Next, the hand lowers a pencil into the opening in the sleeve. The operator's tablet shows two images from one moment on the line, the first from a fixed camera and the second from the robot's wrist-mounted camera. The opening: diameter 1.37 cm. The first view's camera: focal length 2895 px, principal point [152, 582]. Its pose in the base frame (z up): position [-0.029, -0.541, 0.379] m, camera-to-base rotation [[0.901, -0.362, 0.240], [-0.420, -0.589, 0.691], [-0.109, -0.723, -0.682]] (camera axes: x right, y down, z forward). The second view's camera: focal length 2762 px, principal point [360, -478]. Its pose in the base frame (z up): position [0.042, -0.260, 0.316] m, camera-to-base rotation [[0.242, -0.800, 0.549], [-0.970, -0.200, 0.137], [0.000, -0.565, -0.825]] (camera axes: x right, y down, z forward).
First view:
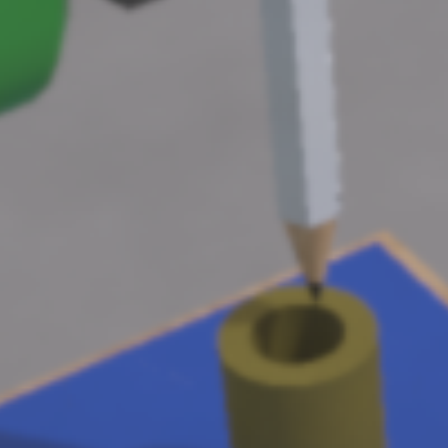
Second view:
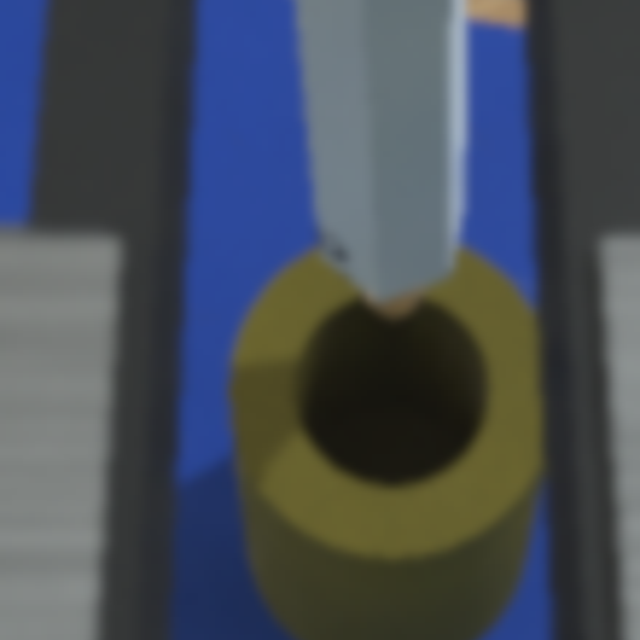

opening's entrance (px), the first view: [297, 333]
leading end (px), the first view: [316, 299]
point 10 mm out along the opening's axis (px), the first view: [292, 277]
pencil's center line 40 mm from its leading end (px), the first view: [297, 51]
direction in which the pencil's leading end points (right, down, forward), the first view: [0.10, 0.75, 0.65]
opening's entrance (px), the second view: [391, 387]
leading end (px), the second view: [395, 315]
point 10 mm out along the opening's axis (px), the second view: [393, 341]
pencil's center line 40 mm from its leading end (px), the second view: [385, 64]
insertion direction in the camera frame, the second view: [0.00, 0.57, 0.82]
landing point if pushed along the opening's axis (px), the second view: [394, 334]
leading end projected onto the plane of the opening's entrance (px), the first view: [318, 322]

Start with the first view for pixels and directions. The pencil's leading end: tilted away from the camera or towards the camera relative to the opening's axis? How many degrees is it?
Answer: towards, 2°

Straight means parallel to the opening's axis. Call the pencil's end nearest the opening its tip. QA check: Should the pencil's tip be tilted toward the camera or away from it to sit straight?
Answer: The tip should be tilted 2° away from the camera.

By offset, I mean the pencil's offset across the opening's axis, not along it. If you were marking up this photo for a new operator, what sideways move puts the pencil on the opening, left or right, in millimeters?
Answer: Left, 3.1 mm

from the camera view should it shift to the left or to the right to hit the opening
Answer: to the left

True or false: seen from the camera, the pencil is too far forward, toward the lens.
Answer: False

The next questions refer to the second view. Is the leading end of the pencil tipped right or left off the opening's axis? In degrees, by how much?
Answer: right, 1°
